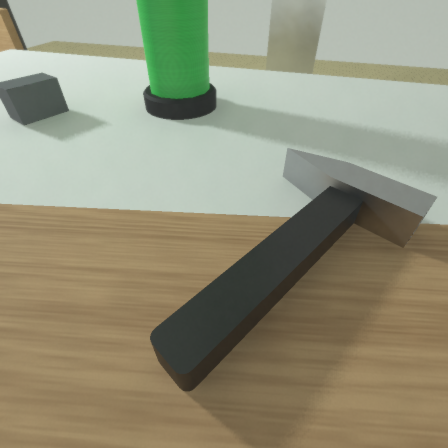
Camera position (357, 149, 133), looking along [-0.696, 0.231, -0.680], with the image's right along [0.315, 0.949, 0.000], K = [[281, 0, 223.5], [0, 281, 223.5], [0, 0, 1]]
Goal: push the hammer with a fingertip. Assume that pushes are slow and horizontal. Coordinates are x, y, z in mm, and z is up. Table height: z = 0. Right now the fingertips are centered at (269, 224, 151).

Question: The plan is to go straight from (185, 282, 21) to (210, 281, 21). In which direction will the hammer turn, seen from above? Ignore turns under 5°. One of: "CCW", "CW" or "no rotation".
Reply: CCW
